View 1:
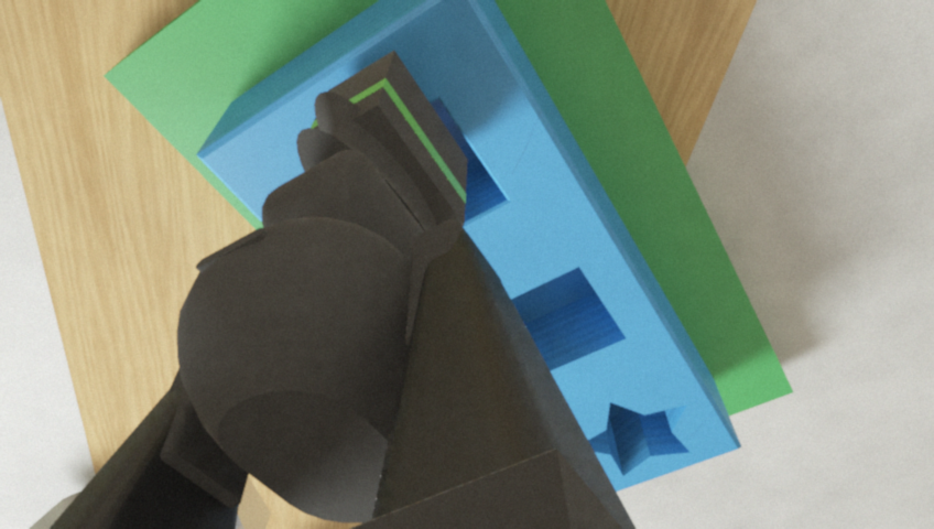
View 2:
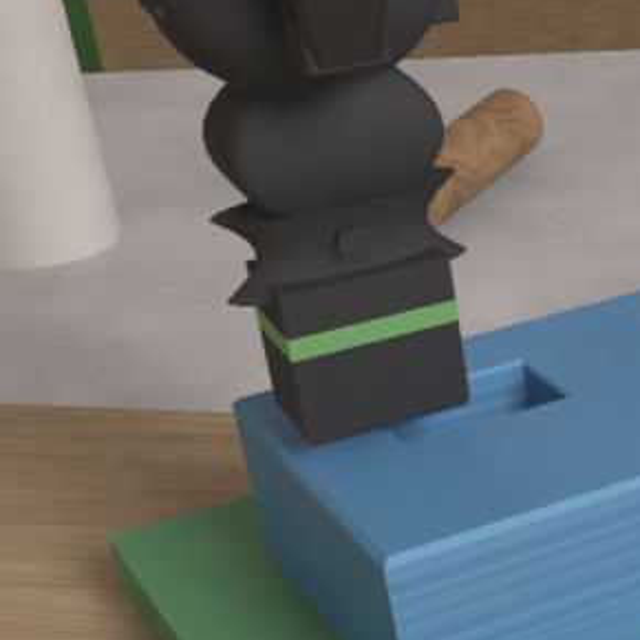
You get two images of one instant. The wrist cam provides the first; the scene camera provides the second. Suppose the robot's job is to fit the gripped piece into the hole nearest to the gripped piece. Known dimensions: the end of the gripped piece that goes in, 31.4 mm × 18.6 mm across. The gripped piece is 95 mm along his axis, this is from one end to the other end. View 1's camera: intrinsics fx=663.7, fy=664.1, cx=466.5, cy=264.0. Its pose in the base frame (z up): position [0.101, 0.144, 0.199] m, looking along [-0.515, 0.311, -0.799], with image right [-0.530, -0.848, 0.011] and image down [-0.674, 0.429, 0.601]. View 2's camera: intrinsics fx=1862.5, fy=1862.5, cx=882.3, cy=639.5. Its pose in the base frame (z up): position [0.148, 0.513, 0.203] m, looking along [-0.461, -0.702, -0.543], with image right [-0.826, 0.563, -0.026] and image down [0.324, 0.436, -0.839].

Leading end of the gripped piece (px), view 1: (400, 122)
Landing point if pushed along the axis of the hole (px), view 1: (401, 116)
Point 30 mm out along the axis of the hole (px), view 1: (437, 238)
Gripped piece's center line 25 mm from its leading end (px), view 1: (388, 176)
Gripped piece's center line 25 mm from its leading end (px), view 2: (352, 284)
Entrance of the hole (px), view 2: (466, 400)
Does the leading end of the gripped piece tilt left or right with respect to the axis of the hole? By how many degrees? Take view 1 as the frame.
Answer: 2 deg right
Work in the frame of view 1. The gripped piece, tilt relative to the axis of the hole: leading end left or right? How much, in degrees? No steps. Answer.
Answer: 2 deg right
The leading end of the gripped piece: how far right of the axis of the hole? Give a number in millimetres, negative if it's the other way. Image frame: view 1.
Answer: -10.9
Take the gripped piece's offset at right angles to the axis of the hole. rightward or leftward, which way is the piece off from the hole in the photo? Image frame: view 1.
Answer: leftward
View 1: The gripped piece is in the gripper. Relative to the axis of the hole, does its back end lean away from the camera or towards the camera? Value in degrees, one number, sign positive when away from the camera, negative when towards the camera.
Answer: 1
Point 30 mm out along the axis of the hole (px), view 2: (442, 253)
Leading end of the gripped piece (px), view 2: (374, 407)
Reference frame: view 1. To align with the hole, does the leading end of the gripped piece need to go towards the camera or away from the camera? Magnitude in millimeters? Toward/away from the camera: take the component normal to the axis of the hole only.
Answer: 14.2 mm away
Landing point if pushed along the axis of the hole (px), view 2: (377, 424)
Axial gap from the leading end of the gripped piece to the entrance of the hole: 3.6 mm
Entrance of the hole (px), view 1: (440, 172)
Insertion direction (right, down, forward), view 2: [0.03, 0.84, 0.54]
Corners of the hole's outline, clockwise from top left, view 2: (364, 404), (522, 360), (567, 395), (405, 443)
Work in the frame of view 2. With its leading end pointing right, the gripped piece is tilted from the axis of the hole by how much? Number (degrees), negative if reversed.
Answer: -1
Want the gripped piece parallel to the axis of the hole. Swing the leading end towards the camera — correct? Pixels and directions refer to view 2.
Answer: Yes
